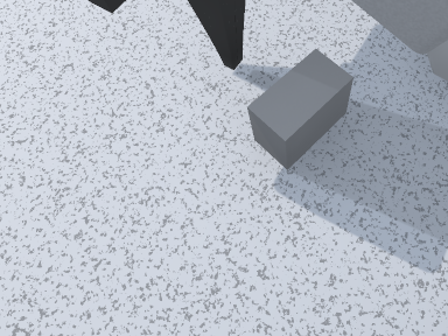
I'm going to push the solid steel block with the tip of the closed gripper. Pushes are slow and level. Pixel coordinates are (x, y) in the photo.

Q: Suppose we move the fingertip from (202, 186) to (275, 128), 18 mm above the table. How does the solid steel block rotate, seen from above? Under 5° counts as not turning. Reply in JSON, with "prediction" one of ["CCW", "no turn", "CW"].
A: {"prediction": "no turn"}
